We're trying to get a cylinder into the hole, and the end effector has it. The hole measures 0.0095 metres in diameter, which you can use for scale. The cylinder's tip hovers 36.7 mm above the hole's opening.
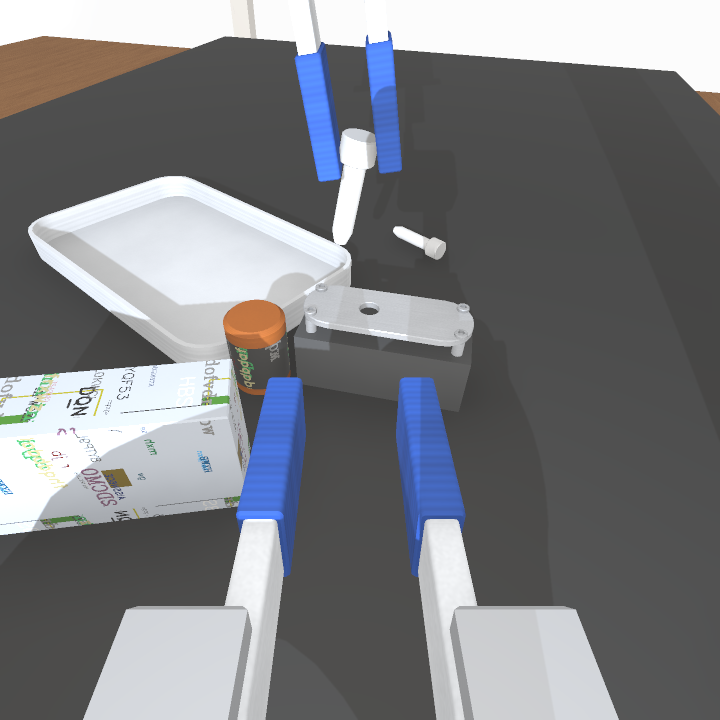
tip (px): (340,241)
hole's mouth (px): (369,308)
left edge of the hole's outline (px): (359,308)
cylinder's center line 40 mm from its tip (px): (360,140)
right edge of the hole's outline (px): (379,308)
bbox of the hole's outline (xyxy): [359, 302, 379, 314]
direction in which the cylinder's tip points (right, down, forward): [-0.19, 0.71, 0.68]
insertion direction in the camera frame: [-0.02, 0.74, 0.68]
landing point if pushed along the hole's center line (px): (339,313)
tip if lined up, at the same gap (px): (373,236)
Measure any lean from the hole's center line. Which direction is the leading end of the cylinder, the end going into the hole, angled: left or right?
left
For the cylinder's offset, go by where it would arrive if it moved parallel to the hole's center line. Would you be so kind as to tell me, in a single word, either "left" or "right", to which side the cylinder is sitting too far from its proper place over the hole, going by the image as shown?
left
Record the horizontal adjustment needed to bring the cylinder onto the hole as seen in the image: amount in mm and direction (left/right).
13.5 mm right
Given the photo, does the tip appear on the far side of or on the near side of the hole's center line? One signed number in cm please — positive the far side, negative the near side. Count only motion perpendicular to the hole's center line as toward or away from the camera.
-0.48
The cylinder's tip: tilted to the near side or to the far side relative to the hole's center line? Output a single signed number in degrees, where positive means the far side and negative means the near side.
+1
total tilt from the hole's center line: 10°
